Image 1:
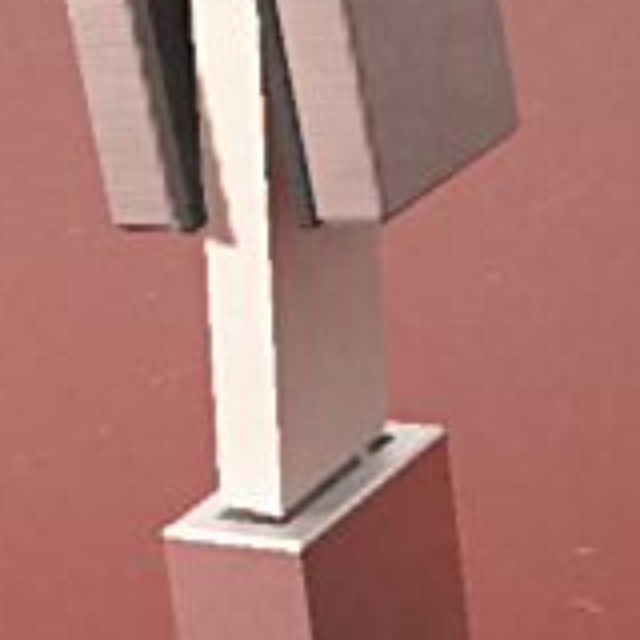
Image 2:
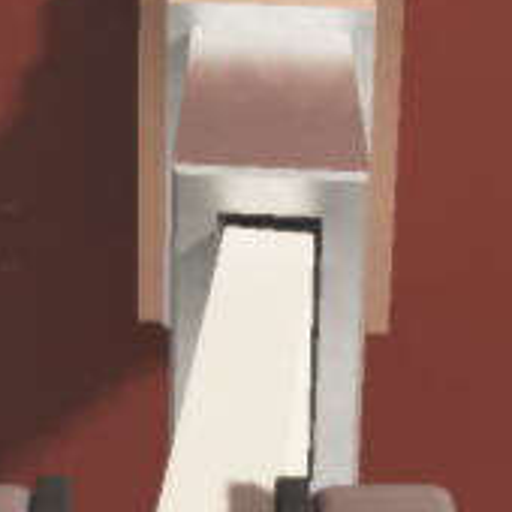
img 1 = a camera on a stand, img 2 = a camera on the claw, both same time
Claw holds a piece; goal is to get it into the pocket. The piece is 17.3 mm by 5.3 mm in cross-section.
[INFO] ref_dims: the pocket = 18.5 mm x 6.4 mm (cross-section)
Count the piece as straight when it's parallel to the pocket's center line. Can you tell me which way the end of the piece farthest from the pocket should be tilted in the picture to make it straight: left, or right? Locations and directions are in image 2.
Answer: Right

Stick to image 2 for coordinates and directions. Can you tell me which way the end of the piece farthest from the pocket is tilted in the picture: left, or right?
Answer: Left

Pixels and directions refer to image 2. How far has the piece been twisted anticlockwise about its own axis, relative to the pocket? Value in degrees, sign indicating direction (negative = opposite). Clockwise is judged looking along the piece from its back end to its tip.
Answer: 1

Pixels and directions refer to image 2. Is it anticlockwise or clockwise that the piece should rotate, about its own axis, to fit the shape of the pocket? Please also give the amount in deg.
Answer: clockwise, 1°
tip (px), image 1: (305, 471)
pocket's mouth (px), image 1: (307, 476)
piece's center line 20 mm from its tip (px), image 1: (294, 232)
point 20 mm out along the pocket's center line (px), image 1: (275, 234)
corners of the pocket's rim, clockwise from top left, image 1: (212, 518), (328, 429), (398, 435), (284, 526)
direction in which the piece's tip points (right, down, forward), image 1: [0.05, 0.91, 0.40]
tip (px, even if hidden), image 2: (268, 352)
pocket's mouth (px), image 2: (266, 349)
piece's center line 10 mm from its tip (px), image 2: (250, 465)
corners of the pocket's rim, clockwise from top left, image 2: (217, 211), (322, 216), (313, 481), (212, 475)
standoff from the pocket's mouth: 0.4 mm
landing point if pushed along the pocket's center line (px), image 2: (268, 349)
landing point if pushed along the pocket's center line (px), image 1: (306, 476)
